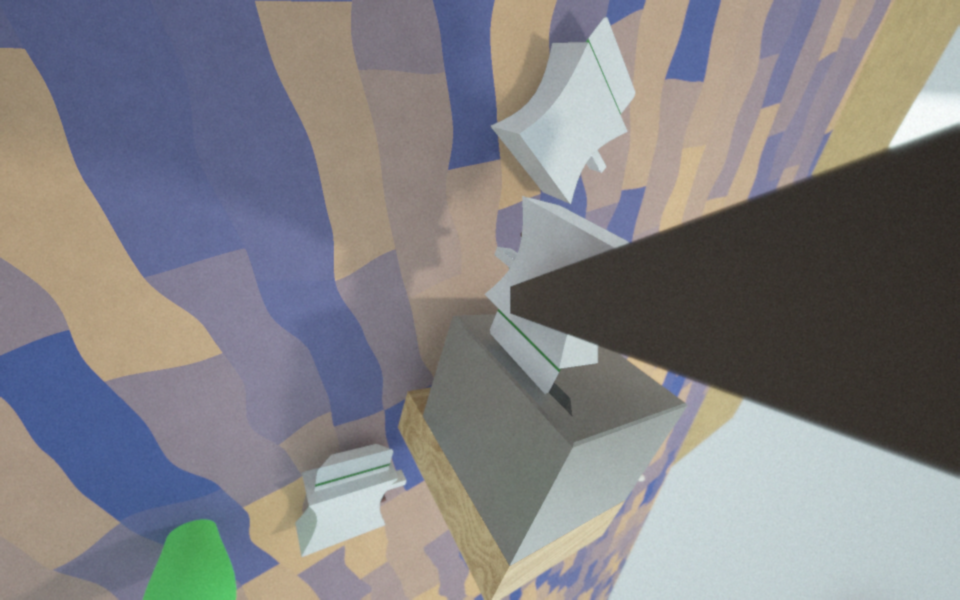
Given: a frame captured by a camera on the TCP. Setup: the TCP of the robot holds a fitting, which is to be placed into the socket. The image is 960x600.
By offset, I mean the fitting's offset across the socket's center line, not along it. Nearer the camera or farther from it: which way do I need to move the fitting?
Nearer the camera.

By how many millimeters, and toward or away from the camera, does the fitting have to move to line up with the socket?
2.3 mm toward the camera.

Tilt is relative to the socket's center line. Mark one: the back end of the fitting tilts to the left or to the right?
right

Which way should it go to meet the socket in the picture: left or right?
Right

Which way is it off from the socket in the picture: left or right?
Left

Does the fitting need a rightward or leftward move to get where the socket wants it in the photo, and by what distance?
Rightward, 6.1 mm
